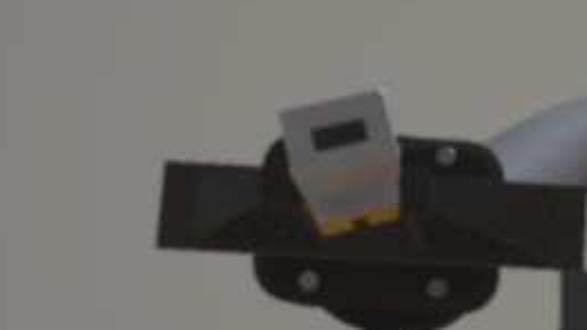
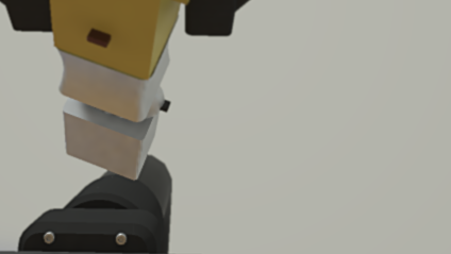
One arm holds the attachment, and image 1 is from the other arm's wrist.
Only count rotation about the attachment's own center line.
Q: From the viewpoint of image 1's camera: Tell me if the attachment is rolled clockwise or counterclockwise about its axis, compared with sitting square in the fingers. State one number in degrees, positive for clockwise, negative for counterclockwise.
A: -18
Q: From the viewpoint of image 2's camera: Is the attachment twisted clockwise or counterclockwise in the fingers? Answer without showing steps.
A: Clockwise
